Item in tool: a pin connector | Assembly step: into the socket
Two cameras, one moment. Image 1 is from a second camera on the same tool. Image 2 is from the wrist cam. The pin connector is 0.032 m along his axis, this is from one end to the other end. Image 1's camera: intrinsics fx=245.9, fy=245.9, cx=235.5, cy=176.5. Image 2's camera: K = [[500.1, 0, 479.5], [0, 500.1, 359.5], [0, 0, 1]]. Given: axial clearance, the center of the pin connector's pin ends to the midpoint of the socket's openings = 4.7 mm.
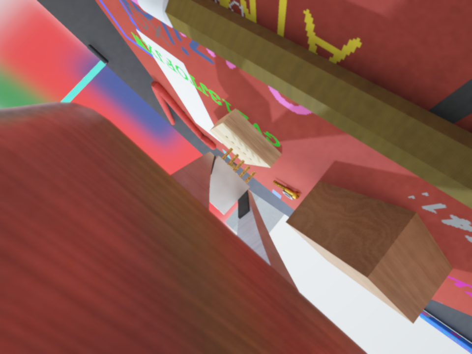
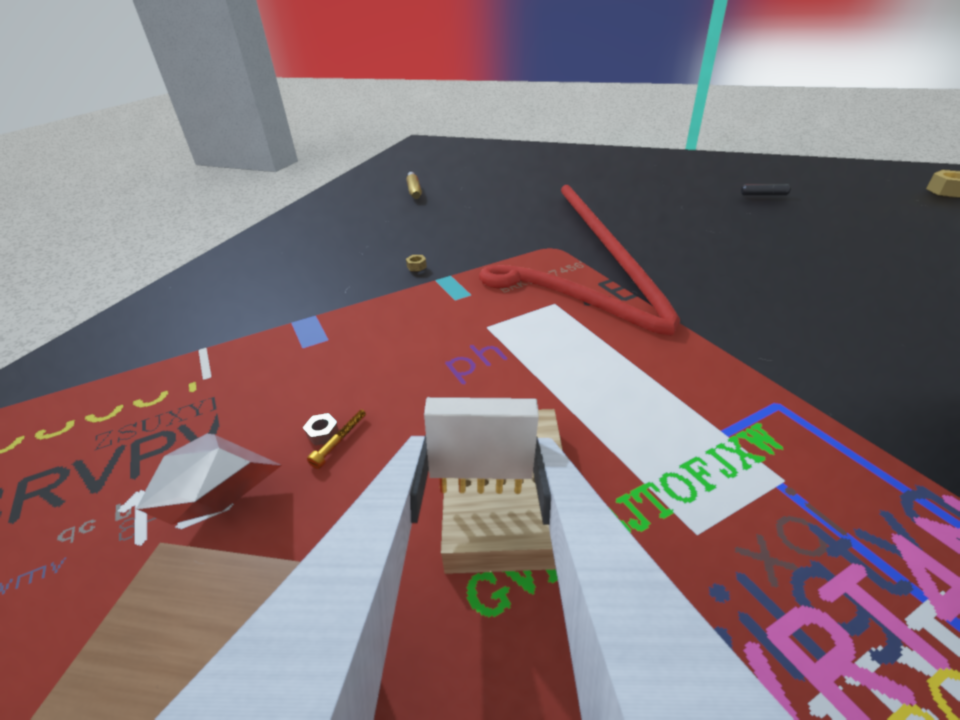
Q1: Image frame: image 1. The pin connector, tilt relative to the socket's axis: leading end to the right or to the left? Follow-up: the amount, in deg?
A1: right, 3°
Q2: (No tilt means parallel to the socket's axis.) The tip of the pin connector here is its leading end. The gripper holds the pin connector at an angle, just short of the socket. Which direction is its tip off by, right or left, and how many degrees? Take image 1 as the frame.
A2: Right, 3 degrees
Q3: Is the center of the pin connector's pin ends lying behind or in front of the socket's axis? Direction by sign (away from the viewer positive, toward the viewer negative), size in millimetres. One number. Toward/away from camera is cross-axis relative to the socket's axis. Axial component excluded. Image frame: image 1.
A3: -5
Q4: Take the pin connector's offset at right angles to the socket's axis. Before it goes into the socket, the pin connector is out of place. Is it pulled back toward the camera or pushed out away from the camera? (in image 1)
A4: Pulled back
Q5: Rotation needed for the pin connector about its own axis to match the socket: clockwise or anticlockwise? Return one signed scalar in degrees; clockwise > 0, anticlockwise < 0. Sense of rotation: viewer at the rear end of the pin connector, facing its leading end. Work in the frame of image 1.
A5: -2
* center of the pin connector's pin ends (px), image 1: (243, 160)
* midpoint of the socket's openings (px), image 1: (238, 147)
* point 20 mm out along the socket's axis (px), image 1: (217, 172)
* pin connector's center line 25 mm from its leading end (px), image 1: (215, 190)
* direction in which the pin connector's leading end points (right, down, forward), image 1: [0.68, -0.72, 0.10]
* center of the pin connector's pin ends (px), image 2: (480, 490)
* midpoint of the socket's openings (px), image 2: (502, 481)
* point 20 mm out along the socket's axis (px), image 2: (500, 433)
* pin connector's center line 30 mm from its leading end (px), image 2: (481, 411)
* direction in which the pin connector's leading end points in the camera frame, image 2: [-0.01, 0.79, 0.61]
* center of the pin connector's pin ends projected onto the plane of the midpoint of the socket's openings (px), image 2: (481, 501)
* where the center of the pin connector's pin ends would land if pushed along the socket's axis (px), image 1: (248, 154)
